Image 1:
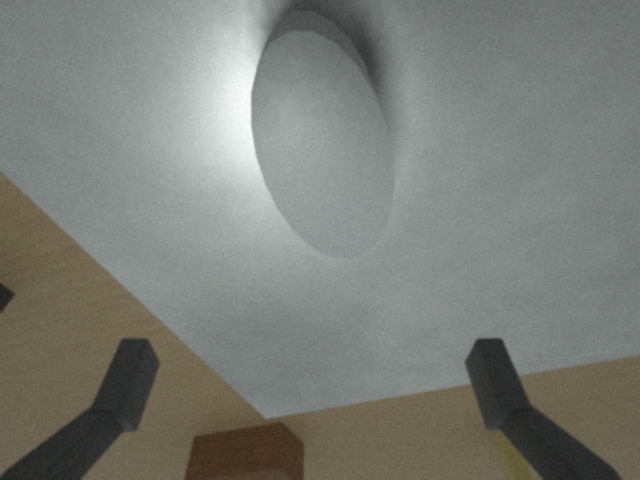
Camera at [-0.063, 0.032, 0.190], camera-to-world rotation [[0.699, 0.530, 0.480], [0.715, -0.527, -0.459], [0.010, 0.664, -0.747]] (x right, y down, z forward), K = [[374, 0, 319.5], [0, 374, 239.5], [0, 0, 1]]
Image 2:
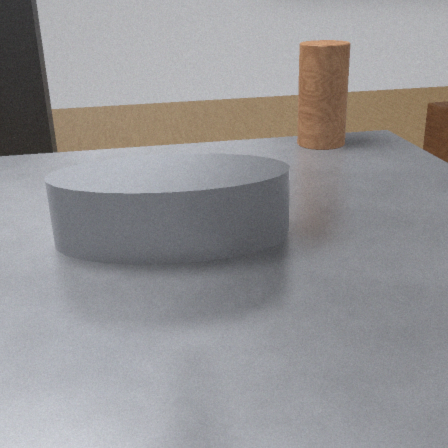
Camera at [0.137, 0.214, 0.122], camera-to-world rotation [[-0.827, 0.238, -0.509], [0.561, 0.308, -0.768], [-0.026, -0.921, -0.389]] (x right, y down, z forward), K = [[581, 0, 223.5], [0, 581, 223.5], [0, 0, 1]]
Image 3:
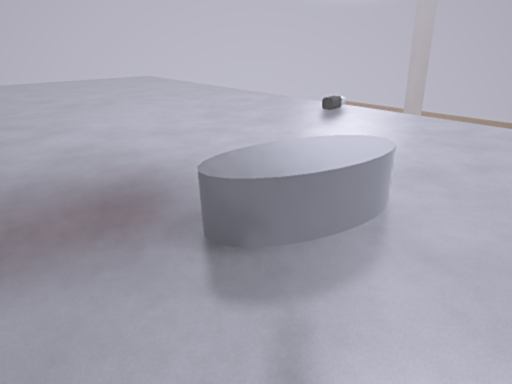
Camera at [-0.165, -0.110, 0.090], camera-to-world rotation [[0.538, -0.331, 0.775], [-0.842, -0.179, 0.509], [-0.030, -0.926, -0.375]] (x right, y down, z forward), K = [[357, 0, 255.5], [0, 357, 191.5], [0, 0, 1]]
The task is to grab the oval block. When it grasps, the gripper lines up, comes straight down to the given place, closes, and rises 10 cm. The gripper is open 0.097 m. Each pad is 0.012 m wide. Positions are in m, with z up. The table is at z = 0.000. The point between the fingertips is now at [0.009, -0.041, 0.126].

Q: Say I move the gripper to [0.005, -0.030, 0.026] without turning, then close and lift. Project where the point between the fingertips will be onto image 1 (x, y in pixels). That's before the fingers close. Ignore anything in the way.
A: [324, 158]

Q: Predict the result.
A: It's held firmly, and lifts cleanly.

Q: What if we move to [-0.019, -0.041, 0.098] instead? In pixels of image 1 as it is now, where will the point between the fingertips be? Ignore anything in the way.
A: [252, 241]

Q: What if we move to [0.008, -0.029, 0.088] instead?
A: [334, 245]

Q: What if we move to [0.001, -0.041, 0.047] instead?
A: [300, 190]
